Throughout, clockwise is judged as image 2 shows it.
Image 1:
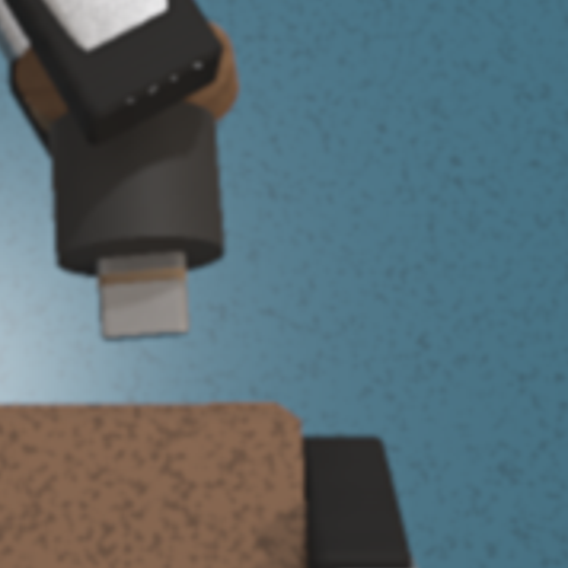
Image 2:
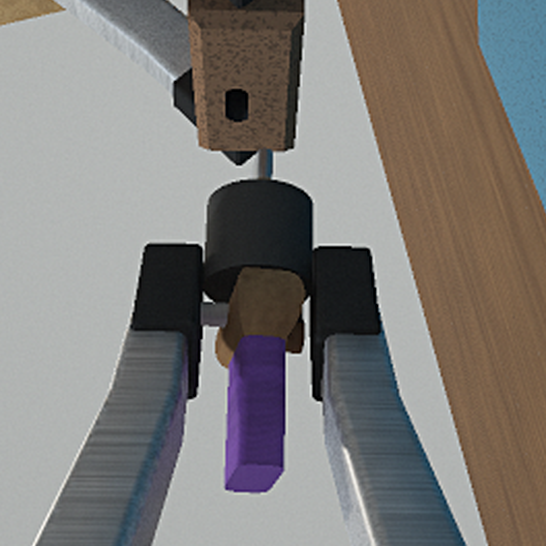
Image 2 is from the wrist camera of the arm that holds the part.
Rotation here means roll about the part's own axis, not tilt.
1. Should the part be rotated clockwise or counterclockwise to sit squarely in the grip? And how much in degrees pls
10° counterclockwise
